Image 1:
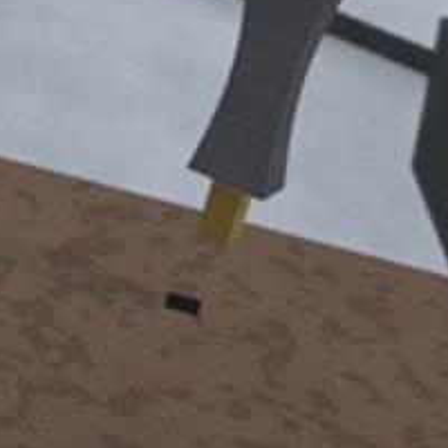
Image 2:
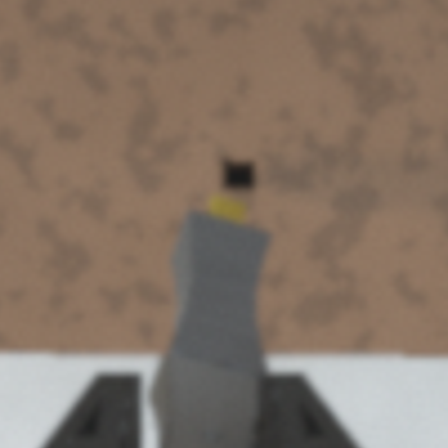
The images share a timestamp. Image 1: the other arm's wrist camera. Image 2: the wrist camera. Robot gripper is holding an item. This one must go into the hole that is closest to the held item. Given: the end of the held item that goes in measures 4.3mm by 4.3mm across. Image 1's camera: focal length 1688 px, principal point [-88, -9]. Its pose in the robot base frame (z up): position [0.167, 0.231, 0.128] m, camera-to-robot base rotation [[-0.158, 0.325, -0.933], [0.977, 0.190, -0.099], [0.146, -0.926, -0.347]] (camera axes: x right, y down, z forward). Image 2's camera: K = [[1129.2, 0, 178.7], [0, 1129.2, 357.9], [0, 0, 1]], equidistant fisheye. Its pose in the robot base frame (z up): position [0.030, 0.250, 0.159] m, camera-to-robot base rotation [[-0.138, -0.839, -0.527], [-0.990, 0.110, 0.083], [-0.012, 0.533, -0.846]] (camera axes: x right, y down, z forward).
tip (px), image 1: [217, 236]
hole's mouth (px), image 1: [183, 304]
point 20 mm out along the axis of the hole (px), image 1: [215, 165]
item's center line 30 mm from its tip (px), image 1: [286, 15]
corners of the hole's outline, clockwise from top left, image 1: [168, 291], [202, 300], [197, 317], [163, 307]
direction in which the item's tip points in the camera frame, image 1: [-0.23, 0.93, 0.27]
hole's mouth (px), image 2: [238, 175]
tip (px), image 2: [224, 212]
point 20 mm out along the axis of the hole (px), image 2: [244, 242]
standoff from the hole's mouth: 10.4 mm
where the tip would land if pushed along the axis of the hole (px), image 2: [222, 179]
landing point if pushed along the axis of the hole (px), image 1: [200, 306]

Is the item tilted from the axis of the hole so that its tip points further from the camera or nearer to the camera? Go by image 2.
nearer

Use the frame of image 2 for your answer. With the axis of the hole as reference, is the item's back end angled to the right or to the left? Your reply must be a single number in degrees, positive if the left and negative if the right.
4

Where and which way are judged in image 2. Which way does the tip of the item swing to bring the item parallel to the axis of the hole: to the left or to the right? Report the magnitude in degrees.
left, 4°

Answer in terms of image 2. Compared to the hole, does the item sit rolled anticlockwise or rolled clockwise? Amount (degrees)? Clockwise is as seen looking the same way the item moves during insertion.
Hard to tell from this view: probably between 25° clockwise and 8° anticlockwise. I'd look again from closer, or from another side.

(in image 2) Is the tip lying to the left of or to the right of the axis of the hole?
left

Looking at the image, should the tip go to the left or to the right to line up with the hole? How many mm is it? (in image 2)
right, 2.2 mm
